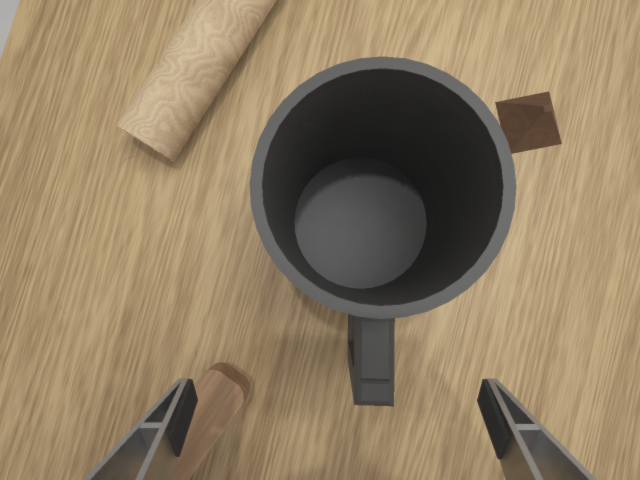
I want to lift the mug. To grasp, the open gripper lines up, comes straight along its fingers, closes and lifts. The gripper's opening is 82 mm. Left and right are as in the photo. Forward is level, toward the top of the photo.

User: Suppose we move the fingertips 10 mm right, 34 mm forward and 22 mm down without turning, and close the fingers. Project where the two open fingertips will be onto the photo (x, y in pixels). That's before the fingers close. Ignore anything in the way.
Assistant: [245, 272] and [482, 270]

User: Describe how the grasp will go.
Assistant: It's held firmly, and lifts cleanly.
